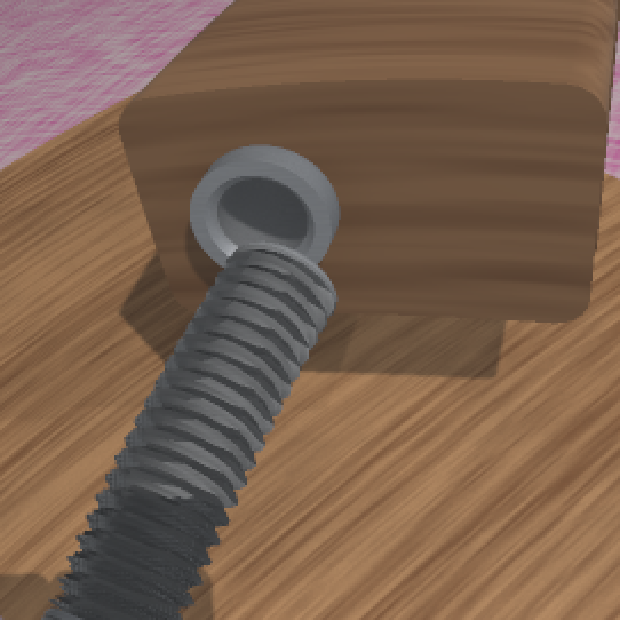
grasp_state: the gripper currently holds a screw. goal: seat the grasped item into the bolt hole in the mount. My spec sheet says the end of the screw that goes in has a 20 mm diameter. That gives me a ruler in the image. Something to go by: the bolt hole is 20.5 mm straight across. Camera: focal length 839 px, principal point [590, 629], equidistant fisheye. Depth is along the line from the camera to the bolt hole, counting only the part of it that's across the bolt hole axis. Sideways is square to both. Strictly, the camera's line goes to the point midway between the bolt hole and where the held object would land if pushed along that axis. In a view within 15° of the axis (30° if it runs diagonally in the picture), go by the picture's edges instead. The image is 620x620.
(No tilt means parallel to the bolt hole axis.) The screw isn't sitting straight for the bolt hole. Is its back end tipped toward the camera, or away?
Away
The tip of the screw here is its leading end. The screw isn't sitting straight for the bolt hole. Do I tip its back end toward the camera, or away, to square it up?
Toward
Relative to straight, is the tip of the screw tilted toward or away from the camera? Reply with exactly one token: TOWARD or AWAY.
TOWARD
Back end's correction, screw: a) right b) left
a
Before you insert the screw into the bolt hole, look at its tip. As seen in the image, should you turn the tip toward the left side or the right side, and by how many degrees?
The left side, 4 degrees
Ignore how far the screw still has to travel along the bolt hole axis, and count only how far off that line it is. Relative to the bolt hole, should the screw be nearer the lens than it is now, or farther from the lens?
Farther
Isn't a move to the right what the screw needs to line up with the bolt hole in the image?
No
